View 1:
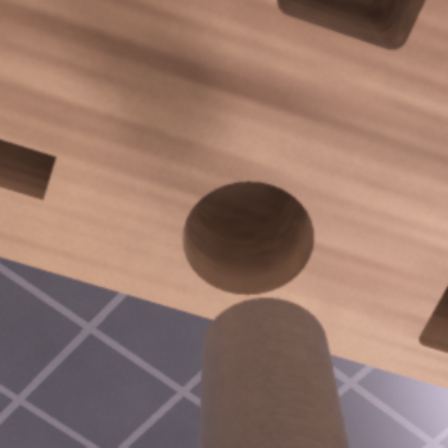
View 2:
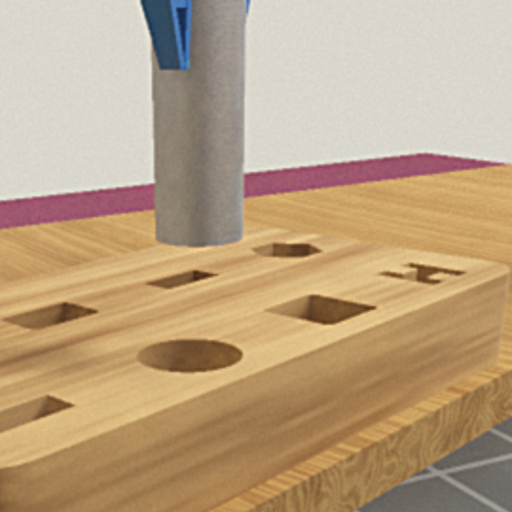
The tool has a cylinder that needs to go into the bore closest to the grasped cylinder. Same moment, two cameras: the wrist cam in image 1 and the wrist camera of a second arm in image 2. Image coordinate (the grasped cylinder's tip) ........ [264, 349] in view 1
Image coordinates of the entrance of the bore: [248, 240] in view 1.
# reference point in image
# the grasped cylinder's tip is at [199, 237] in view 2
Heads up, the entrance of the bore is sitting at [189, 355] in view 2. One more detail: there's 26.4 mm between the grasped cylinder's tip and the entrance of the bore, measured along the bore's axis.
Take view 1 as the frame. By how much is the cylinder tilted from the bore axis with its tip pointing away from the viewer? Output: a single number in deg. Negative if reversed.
0

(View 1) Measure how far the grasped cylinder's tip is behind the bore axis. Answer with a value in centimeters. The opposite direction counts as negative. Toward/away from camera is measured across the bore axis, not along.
0.20

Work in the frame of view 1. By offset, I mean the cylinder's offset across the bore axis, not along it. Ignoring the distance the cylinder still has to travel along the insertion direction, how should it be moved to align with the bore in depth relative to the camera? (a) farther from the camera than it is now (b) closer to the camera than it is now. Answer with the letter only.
b

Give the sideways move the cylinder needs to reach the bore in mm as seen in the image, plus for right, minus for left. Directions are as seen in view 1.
-1.3 mm

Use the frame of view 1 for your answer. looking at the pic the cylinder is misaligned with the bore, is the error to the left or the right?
to the right

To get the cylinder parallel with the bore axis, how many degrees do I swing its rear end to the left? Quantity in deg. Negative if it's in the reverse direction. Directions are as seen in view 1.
0

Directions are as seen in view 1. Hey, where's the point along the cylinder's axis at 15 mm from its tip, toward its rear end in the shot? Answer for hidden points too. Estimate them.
[272, 430]

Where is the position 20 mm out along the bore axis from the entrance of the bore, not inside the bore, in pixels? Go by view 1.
[253, 311]

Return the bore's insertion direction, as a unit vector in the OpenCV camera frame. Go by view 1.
[0.01, -0.35, 0.94]

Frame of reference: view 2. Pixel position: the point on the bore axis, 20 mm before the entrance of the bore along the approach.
[188, 268]

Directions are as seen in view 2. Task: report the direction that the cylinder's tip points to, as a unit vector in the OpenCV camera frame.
[0.02, 0.91, 0.41]

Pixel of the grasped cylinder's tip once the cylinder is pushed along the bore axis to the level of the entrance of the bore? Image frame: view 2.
[200, 354]

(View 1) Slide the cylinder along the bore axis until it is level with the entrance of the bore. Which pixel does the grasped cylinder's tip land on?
[255, 249]
